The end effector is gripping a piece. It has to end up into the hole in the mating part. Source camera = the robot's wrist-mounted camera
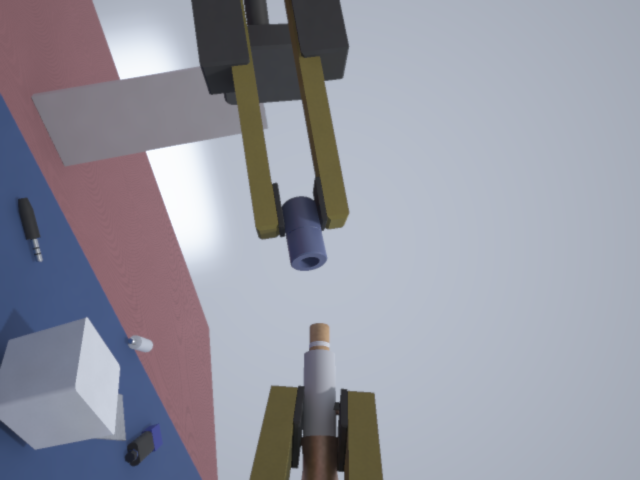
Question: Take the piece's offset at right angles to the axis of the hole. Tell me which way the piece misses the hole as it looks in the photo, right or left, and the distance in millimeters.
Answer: Left, 0.7 millimeters
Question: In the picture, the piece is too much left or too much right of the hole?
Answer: Too much left
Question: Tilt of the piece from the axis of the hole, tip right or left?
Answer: right
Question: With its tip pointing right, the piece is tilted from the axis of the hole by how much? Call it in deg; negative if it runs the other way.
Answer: 10
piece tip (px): (319, 326)
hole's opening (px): (309, 262)
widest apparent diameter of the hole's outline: 21 px
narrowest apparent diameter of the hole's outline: 10 px
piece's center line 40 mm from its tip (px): (319, 461)
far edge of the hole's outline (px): (310, 267)
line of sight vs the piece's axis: 68°
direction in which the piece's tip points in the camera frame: [-0.01, -0.85, 0.52]
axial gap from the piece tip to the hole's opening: 22.5 mm
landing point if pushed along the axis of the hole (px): (307, 266)
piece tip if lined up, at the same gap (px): (320, 323)
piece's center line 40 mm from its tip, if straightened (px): (344, 459)
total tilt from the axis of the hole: 10°
